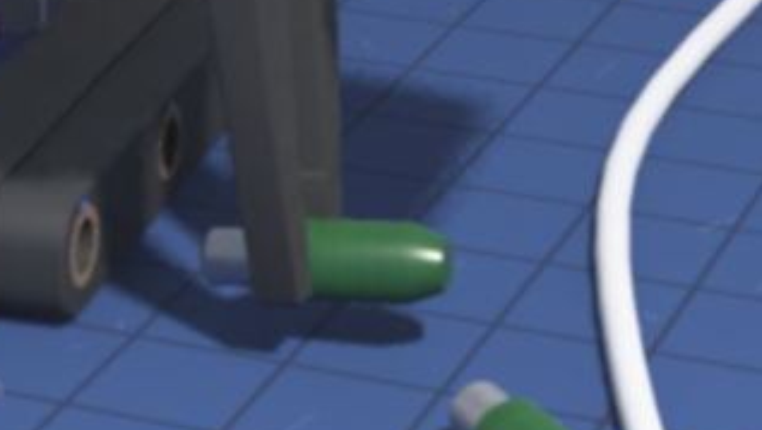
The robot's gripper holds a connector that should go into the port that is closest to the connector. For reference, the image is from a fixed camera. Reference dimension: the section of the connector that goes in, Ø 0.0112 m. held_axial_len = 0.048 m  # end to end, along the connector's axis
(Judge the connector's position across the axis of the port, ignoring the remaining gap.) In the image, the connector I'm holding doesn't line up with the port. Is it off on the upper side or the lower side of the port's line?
upper

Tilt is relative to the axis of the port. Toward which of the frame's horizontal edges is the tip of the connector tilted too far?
Toward the bottom edge
